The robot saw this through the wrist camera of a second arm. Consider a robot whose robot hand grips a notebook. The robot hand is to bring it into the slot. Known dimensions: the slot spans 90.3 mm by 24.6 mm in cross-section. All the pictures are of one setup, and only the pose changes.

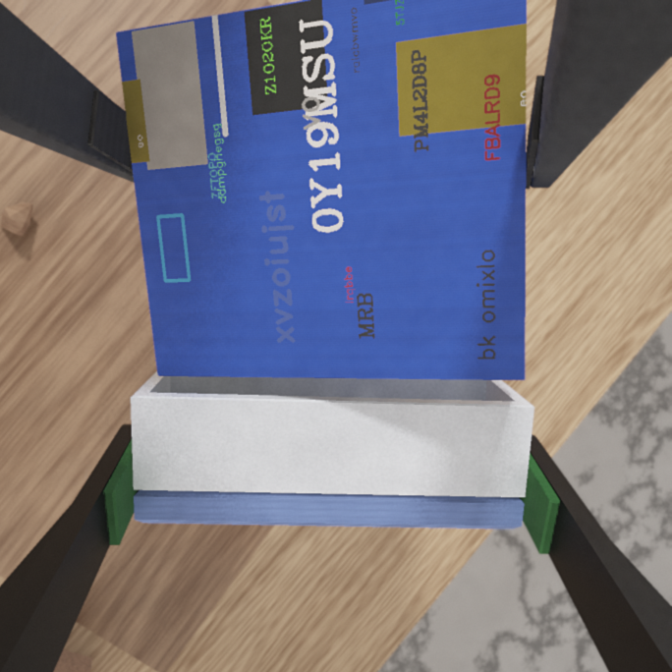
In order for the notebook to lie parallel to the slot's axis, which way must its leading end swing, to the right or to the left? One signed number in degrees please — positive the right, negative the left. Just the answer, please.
-6
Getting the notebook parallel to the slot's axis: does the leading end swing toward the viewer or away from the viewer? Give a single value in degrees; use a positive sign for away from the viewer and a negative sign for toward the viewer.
-1
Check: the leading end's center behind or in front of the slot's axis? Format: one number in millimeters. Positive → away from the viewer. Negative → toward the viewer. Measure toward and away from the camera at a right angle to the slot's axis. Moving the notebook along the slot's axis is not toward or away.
-9.8

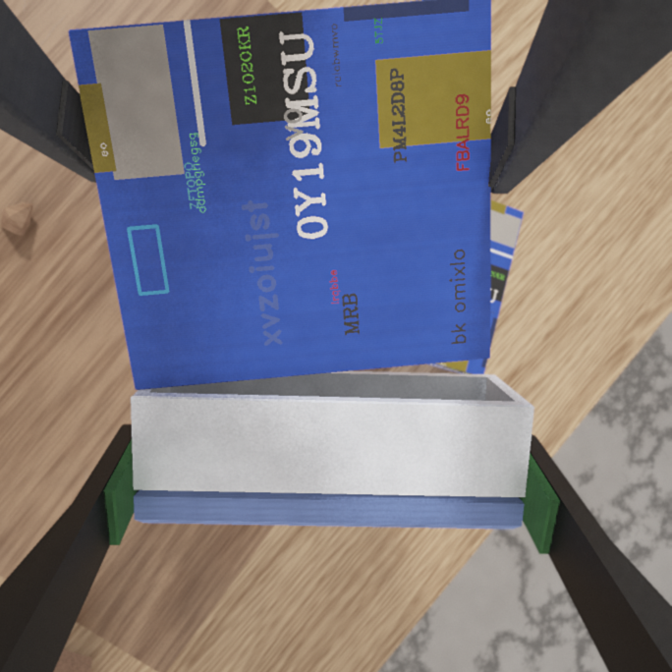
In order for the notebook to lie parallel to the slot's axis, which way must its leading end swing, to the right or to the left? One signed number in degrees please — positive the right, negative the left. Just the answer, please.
-6
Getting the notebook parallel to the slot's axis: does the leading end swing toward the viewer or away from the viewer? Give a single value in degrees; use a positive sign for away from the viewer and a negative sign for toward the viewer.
-7
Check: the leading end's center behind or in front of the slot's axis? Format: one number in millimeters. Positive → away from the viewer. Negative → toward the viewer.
-0.4

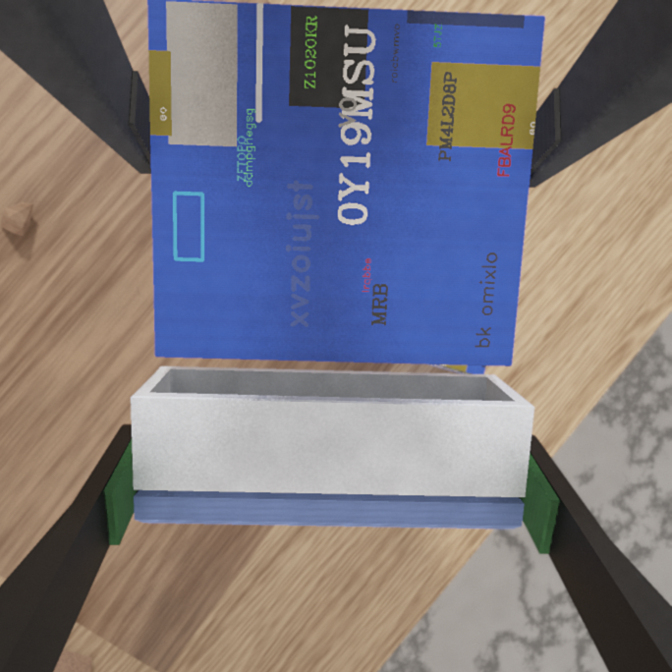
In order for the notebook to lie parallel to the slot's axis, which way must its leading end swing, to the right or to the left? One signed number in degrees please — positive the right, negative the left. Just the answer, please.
0
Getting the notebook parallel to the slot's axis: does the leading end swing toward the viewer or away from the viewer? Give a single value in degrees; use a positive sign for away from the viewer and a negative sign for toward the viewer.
0
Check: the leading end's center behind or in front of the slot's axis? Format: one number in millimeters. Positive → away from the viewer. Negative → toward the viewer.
0.0

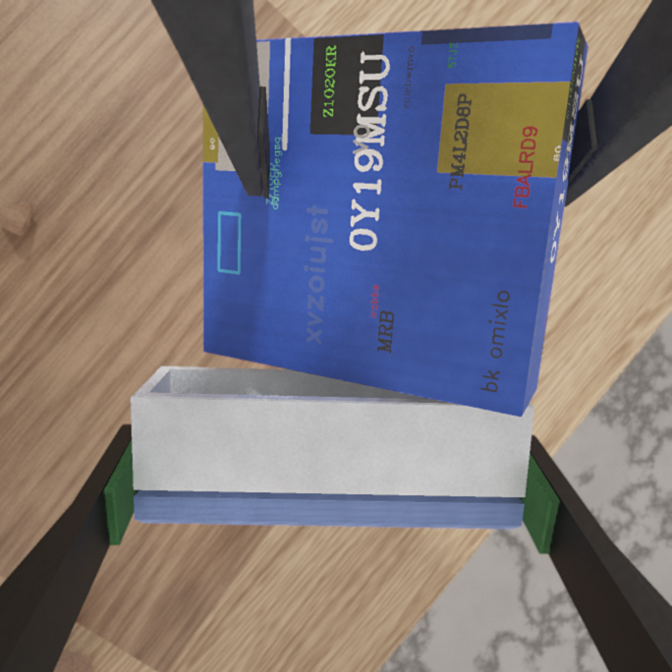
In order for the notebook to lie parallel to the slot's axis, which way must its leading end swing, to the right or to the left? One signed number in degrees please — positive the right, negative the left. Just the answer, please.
1
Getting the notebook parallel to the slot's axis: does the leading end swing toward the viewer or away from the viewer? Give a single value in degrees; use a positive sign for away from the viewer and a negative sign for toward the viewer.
-4
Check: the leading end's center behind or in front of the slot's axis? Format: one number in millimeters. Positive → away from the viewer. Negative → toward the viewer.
2.7
